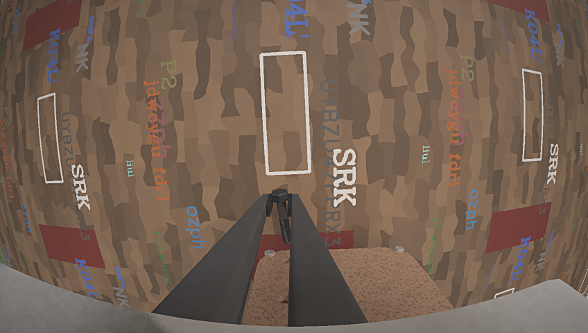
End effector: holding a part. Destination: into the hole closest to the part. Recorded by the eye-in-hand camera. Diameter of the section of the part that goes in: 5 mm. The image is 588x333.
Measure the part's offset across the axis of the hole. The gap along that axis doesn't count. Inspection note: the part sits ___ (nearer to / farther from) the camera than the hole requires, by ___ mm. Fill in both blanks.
Farther from, 3.9 mm
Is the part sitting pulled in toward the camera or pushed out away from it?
Pushed out away from the camera, 3.9 mm.
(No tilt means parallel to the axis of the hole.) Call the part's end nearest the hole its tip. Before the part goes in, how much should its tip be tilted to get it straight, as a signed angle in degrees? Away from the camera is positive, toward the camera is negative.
-8°
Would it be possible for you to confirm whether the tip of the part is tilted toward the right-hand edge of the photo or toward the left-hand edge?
It is tilted toward the right-hand edge.
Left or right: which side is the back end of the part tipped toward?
Left
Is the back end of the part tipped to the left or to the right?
left
